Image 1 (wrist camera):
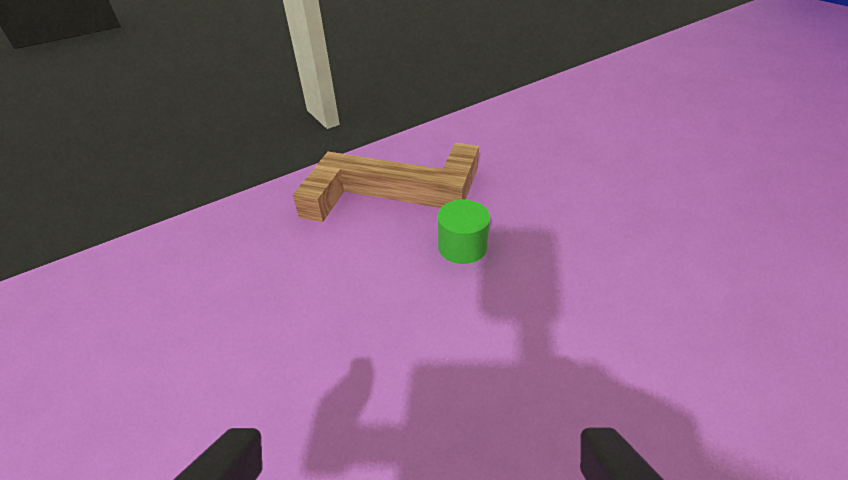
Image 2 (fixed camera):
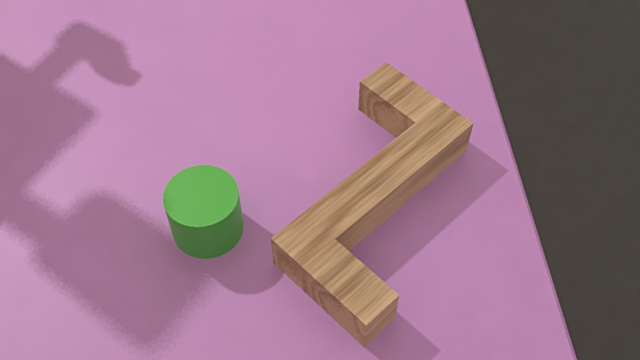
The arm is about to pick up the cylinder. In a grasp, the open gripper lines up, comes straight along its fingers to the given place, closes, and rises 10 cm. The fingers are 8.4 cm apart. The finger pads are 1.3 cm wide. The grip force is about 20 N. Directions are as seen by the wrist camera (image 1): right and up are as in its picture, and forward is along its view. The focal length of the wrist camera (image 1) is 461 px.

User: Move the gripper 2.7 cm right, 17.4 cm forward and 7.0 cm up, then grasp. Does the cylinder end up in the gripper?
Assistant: Yes.

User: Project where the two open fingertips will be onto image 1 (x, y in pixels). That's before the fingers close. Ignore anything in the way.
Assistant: (398, 219) and (530, 217)

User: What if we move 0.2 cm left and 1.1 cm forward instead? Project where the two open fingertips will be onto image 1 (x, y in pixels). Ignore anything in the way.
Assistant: (268, 434) and (559, 434)
